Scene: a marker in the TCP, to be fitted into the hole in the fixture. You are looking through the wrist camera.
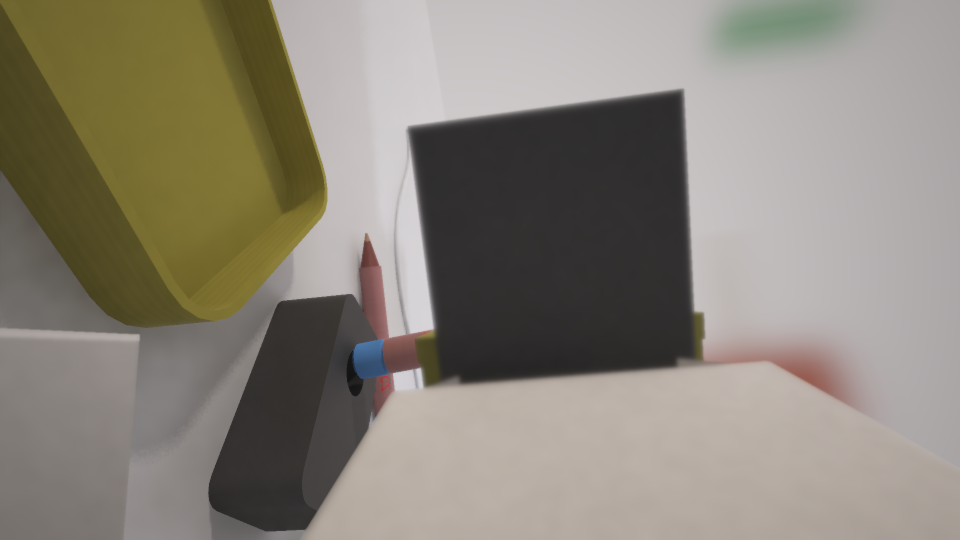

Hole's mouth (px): (355, 372)
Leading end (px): (358, 361)
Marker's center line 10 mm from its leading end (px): (384, 356)
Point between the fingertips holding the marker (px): (525, 324)
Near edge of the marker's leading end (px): (352, 362)
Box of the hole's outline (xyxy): [346, 350, 363, 396]
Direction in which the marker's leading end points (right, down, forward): [-0.98, 0.20, 0.07]
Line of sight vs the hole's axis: 68°
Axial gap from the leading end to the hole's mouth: 1.6 mm
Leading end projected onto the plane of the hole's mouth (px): (354, 362)
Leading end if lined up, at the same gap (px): (359, 372)
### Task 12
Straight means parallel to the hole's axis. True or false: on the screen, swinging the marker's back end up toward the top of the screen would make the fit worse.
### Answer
True
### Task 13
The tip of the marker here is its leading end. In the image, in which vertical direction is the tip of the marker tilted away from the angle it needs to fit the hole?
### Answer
Down
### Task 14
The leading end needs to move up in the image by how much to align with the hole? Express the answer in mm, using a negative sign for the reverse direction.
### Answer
-4.0
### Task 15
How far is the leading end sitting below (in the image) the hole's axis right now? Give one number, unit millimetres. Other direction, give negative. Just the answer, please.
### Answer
-4.0
